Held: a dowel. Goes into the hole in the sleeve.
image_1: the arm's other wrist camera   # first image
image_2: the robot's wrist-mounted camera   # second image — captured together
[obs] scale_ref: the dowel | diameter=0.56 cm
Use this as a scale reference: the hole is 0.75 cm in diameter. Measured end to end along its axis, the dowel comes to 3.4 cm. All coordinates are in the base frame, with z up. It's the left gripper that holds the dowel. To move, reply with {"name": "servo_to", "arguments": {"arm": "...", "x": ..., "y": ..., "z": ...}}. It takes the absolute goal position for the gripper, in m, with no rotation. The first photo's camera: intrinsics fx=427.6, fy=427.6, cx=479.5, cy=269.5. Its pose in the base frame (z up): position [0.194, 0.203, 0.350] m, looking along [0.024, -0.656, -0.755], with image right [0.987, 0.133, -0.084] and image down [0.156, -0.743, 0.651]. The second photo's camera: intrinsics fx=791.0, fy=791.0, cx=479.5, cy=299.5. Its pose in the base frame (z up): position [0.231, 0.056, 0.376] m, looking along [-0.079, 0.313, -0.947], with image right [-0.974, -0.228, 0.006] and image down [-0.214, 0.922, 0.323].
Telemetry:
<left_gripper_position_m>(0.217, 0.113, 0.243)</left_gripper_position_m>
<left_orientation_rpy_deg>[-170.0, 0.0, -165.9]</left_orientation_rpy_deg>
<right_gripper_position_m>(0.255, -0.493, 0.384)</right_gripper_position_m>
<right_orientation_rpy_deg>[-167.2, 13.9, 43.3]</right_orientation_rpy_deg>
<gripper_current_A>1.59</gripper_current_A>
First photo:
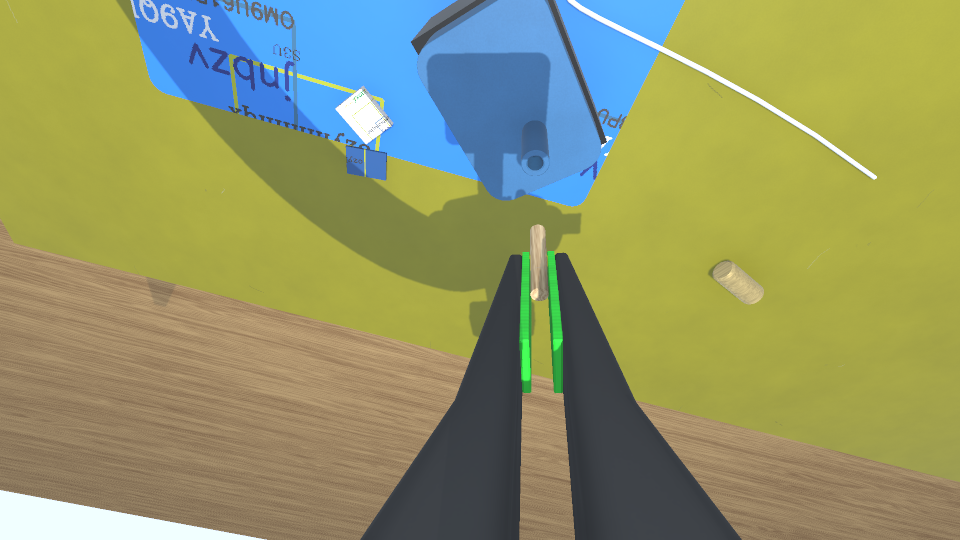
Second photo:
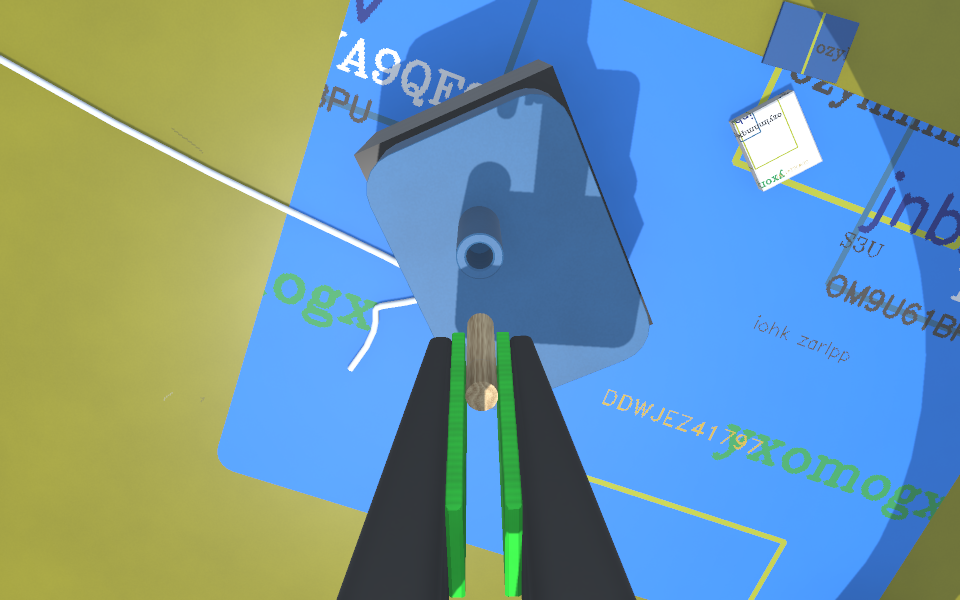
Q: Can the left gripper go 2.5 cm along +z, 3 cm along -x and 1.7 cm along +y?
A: {"name": "servo_to", "arguments": {"arm": "left", "x": 0.187, "y": 0.130, "z": 0.268}}
